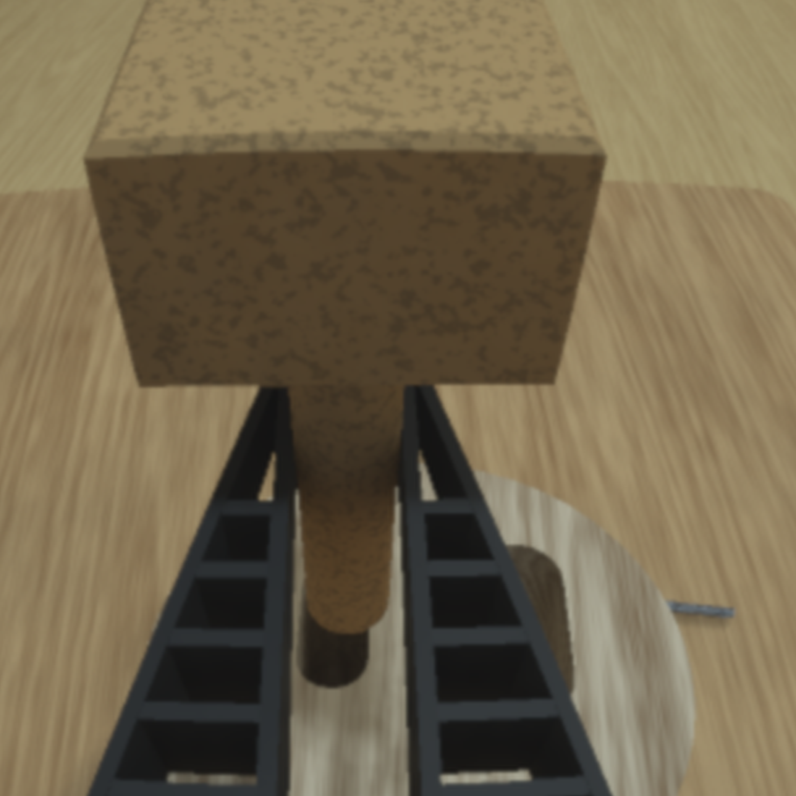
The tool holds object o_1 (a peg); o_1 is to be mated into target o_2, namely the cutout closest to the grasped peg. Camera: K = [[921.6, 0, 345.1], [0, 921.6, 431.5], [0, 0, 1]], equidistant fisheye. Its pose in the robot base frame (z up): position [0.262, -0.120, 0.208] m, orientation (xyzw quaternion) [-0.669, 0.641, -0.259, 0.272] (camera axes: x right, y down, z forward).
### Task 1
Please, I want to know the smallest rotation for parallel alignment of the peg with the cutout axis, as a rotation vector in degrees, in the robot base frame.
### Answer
[0, 5, 0]
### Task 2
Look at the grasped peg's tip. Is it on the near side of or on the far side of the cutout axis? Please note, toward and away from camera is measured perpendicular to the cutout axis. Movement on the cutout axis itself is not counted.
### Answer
near side
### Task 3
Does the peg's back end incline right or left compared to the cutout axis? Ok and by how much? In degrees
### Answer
0°
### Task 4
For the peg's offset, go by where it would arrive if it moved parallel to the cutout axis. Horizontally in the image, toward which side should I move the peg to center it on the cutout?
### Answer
The left.
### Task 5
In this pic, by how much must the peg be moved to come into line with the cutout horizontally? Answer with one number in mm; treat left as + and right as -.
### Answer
+2.5 mm
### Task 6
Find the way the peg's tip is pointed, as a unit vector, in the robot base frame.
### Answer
[0.09, 0.00, -1.00]
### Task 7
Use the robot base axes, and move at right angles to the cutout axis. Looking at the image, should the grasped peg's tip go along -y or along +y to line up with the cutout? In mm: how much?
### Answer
+y, 2.9 mm
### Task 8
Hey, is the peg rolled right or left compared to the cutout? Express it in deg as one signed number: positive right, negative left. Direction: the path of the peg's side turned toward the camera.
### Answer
+3
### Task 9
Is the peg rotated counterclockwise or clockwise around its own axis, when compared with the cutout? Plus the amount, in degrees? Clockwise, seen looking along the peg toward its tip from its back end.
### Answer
counterclockwise, 3°
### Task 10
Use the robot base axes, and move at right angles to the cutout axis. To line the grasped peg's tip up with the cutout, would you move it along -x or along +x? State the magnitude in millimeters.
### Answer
+x, 6.3 mm
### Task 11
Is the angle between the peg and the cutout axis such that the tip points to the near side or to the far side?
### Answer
far side
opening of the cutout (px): (334, 622)
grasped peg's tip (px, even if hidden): (347, 557)
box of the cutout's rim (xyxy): [295, 562, 371, 687]
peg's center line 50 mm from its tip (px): (346, 340)
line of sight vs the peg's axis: 31°
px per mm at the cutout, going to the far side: 4.4
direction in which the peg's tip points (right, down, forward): [0.01, 0.63, 0.78]
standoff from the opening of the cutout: 29.8 mm
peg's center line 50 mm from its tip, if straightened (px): (347, 313)
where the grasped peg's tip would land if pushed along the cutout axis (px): (347, 651)
